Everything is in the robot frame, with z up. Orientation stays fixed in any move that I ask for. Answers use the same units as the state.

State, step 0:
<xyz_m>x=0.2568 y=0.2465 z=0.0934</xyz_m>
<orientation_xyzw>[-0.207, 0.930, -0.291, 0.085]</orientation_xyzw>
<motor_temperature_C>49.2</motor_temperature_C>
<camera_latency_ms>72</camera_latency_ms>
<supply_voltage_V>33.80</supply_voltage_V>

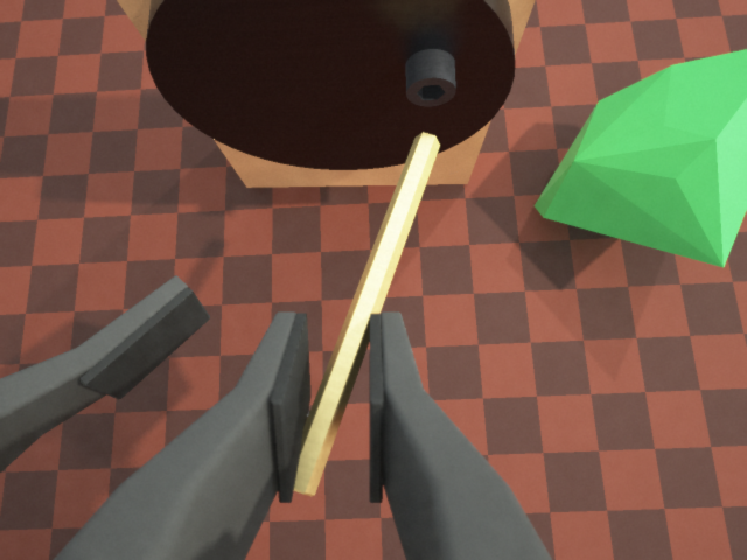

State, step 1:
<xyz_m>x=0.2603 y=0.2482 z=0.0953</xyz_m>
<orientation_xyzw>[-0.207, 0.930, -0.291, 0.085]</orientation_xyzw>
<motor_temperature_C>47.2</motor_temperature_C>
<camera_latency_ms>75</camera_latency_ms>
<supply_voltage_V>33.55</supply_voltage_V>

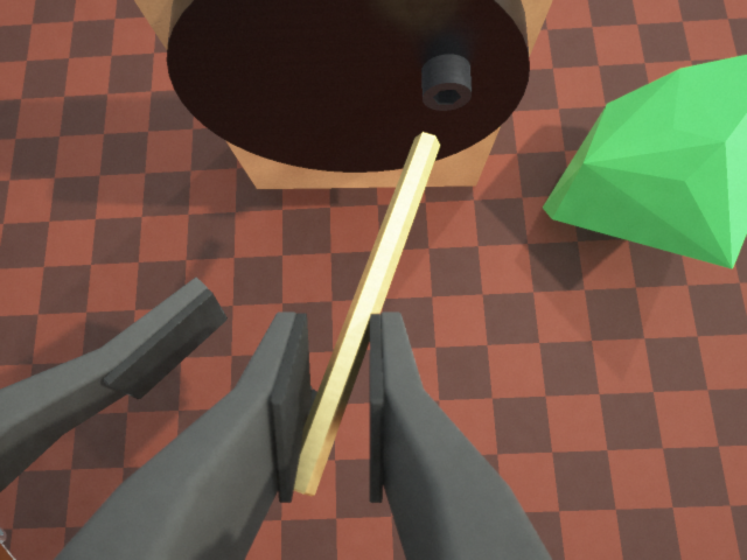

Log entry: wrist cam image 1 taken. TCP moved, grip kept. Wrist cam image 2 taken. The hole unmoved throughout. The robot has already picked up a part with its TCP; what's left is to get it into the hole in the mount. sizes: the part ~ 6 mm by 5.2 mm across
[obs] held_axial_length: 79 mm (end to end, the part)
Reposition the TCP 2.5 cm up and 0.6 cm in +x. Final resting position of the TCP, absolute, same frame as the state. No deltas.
x=0.2663 y=0.2482 z=0.1203
